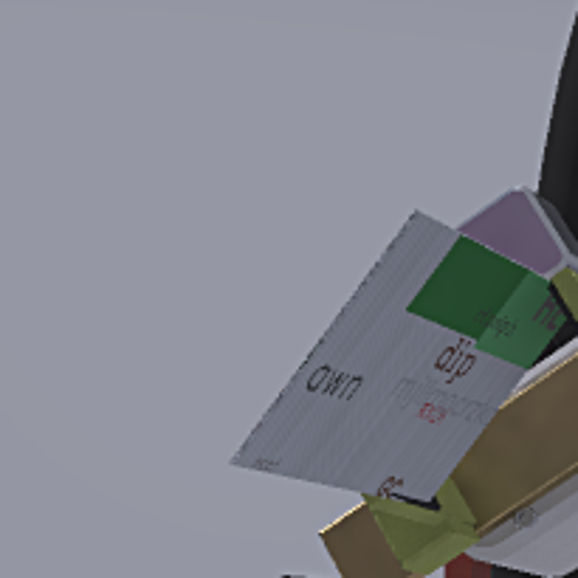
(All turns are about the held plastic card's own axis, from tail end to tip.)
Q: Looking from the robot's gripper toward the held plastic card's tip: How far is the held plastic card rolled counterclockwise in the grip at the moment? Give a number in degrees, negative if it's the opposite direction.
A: -18.6

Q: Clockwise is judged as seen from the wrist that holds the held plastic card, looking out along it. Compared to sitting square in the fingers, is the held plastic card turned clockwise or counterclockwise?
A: clockwise

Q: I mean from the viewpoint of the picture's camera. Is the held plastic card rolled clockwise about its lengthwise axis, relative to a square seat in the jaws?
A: no

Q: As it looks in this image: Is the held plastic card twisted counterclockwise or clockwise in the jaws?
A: counterclockwise

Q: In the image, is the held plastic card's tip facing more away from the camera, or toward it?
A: toward
